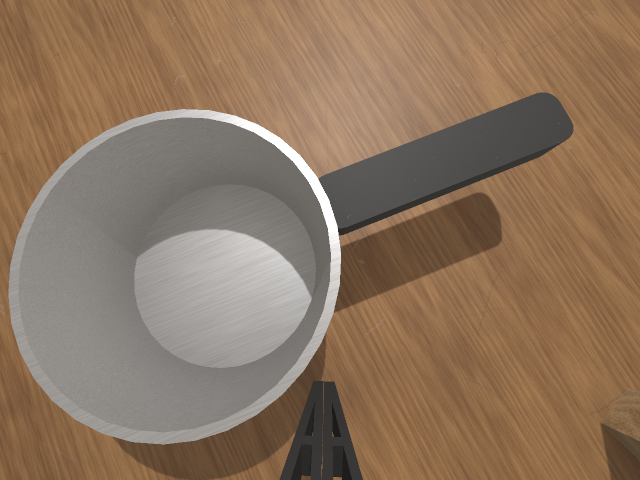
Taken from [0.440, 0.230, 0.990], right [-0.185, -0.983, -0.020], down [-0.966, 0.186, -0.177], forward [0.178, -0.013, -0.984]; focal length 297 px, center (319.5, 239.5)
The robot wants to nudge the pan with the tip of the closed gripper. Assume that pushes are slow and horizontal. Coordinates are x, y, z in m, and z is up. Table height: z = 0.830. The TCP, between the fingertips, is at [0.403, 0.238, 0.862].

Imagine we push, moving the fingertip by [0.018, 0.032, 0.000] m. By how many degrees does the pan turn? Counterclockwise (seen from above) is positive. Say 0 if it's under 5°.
-14

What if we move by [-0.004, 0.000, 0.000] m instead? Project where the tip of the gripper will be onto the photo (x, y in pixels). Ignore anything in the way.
[325, 401]

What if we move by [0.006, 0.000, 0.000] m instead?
[321, 375]
